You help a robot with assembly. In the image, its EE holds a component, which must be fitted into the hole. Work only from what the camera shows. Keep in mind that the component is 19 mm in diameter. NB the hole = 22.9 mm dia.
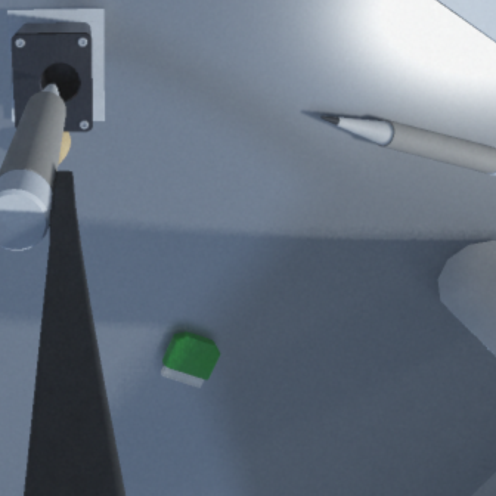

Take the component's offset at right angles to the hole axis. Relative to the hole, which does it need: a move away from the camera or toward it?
away

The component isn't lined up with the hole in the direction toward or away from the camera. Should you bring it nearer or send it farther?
Farther

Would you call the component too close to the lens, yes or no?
Yes

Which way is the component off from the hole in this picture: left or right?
left

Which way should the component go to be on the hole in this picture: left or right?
right
